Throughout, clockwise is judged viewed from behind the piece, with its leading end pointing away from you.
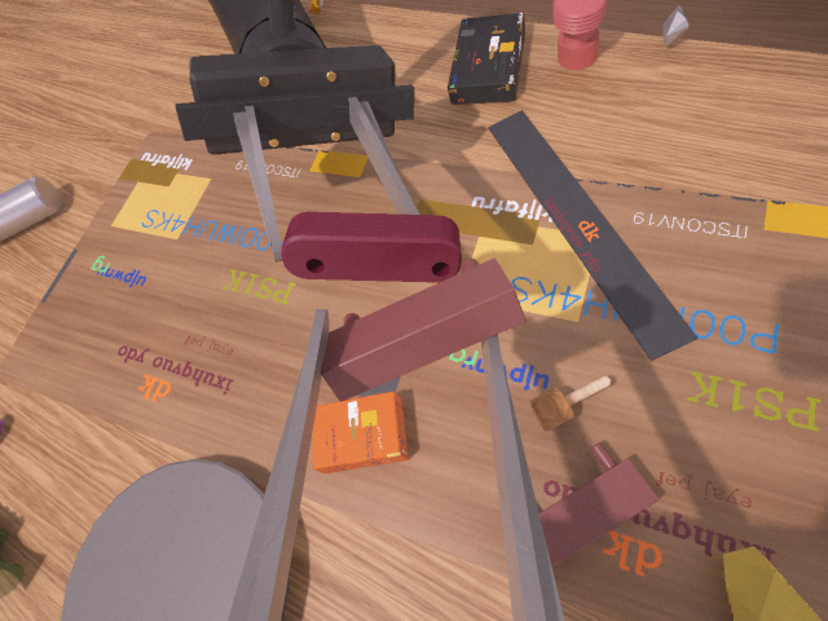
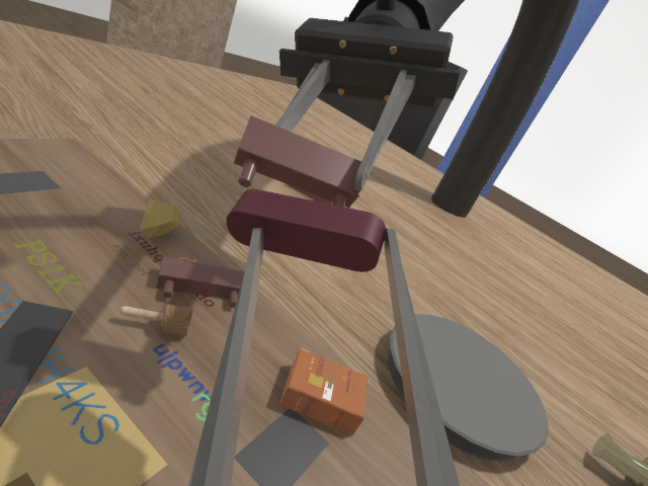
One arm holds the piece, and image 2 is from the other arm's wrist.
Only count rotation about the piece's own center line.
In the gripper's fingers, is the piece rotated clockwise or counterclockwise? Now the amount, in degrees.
25.6° counterclockwise
